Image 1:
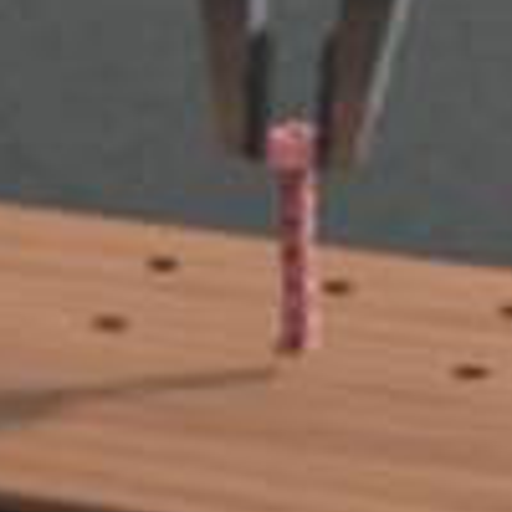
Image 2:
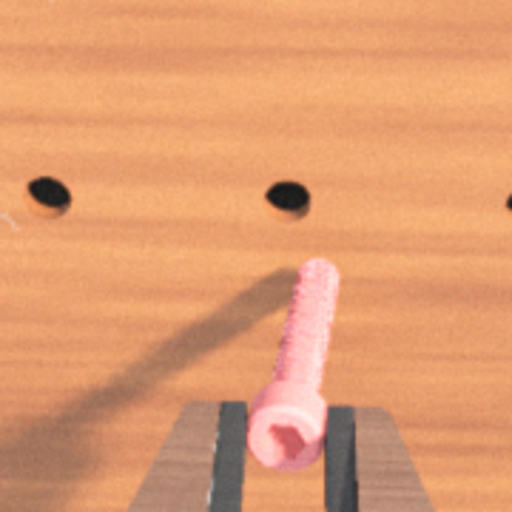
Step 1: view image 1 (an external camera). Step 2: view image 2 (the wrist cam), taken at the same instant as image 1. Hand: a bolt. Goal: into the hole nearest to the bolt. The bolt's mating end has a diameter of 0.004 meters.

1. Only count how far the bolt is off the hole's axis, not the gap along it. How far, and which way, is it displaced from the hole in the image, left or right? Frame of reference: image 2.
3.0 mm right

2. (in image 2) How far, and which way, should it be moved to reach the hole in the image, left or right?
3.0 mm left

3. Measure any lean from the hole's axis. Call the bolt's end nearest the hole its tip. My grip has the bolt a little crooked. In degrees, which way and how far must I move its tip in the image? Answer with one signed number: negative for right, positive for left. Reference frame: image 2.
6°

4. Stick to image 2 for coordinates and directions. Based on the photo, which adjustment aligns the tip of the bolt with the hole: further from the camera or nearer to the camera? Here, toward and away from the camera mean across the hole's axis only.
nearer

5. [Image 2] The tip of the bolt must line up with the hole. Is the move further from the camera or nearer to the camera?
nearer

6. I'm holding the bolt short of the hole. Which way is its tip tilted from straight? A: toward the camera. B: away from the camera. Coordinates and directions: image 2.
B

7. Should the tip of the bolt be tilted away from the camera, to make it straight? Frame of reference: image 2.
No
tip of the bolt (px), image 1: (299, 347)
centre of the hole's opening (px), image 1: (288, 348)
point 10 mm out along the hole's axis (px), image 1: (293, 267)
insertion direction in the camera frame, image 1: [-0.01, 0.88, 0.48]
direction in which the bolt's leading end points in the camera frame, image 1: [0.07, 0.91, 0.40]
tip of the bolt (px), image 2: (318, 276)
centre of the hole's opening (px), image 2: (287, 201)
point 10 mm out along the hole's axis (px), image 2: (285, 259)
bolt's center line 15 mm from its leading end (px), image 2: (299, 365)
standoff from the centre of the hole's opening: 2.7 mm
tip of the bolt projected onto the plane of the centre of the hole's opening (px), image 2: (318, 261)
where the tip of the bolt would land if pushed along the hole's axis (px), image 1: (298, 369)

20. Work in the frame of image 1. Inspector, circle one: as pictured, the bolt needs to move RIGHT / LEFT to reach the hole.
Left

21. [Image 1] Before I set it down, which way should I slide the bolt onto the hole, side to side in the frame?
Left
